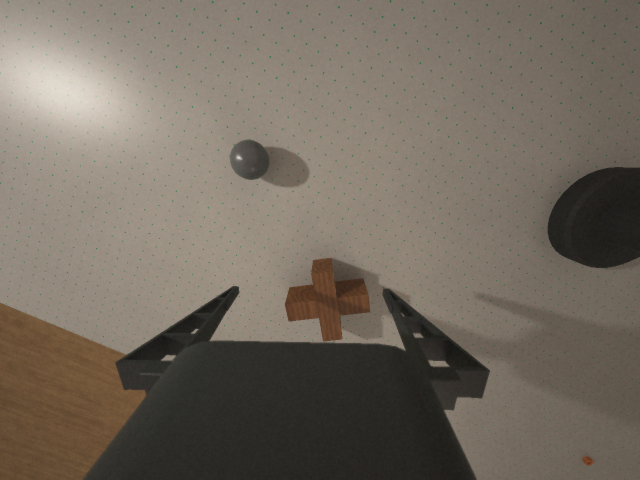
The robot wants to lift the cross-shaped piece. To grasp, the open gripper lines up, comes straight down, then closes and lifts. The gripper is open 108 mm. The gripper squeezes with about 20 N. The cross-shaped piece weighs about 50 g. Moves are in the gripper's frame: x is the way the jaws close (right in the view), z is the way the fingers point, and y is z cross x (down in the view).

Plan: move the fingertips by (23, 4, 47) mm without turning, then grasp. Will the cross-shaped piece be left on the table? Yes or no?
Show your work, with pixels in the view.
Open fingertips: (280, 268) and (395, 269)
Their height above the table: 21 mm
Way in: clear.
The fingers overlap it by 11 mm from their tips.
Width at the pads: 18 mm
Once gripped, the pads press on it head-on.
Weight: about 50 g
Center of mass: (327, 299), 36 mm horizontally from the middle of where it's gripped
The pads can hold that.
Answer: No
